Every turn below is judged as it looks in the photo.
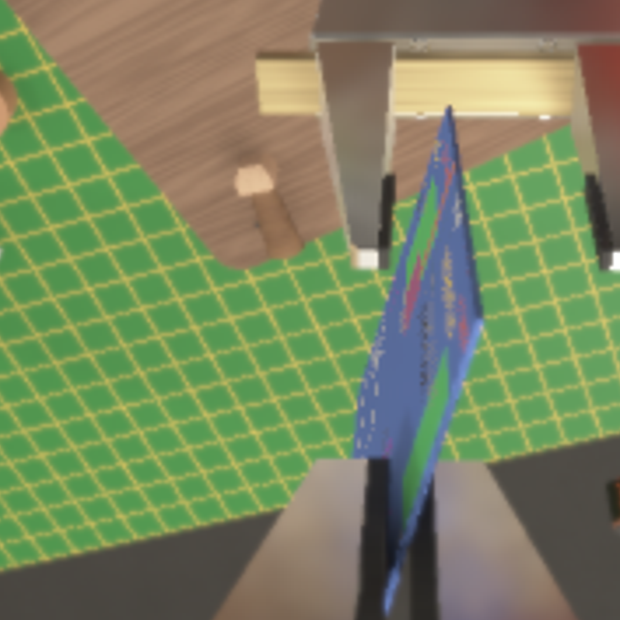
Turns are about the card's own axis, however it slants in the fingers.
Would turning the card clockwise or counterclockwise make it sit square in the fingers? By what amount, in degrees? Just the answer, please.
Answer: Counterclockwise, 15.2°
